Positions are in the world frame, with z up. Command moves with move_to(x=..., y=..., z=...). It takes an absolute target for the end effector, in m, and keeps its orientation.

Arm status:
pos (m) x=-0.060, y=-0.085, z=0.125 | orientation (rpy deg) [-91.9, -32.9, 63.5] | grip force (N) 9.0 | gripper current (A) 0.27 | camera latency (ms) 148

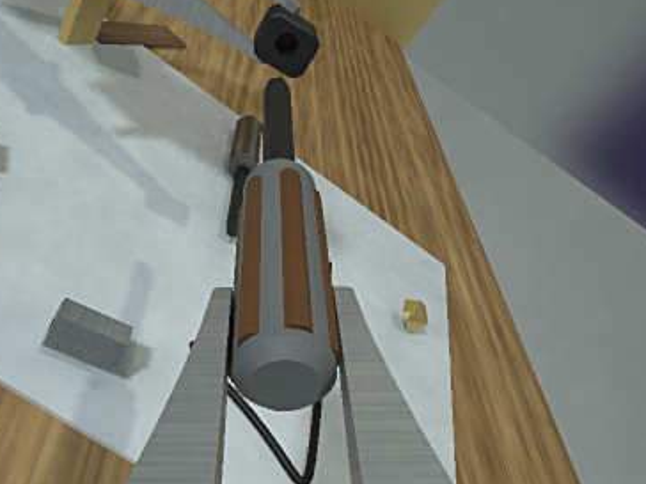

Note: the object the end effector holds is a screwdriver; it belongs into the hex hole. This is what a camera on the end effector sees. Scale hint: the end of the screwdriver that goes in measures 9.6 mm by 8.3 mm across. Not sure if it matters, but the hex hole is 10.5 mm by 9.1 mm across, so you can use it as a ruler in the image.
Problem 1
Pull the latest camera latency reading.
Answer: 148 ms
